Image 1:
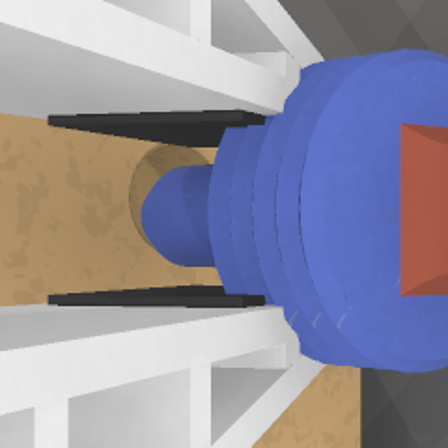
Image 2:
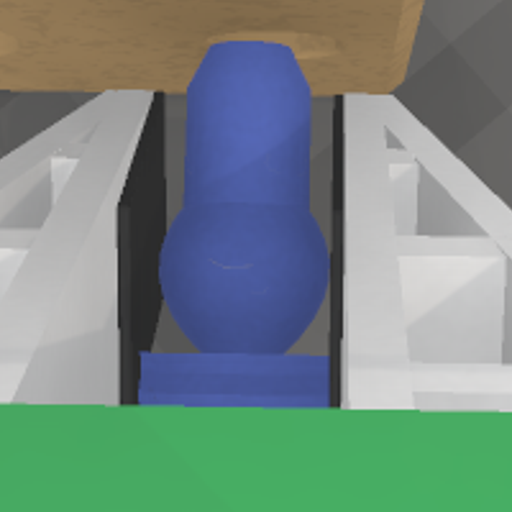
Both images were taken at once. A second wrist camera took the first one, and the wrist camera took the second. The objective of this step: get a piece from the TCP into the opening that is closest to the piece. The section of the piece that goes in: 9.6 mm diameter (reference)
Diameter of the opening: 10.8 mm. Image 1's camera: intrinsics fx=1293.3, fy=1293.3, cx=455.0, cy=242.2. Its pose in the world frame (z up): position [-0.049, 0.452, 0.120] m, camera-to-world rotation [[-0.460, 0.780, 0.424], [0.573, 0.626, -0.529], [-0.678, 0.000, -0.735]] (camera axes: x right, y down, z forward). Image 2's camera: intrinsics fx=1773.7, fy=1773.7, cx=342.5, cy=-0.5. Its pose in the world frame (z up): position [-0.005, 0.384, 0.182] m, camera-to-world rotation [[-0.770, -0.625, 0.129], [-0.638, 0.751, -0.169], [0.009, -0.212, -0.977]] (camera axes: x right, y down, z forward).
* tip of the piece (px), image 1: [168, 216]
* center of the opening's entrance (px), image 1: [180, 198]
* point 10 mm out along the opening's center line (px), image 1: [243, 196]
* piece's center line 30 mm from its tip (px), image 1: [383, 211]
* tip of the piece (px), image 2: [250, 48]
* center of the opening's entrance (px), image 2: [274, 45]
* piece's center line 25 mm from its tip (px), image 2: [241, 375]
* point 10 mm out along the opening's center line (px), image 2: [271, 172]
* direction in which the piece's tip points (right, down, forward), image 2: [0.02, -0.98, 0.21]
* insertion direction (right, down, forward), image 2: [0.02, -0.98, 0.21]
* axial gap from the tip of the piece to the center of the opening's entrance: 0.6 mm
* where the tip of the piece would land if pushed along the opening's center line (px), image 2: [250, 41]
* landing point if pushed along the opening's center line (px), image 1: [165, 216]
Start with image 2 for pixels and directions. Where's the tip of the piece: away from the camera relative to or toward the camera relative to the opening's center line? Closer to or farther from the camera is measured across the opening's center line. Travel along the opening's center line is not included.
toward
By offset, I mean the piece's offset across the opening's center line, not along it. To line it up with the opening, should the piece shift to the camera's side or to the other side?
the other side
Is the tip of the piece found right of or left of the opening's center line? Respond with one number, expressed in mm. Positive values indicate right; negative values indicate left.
-1.9
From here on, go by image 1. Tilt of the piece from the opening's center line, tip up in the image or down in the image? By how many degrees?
0 degrees
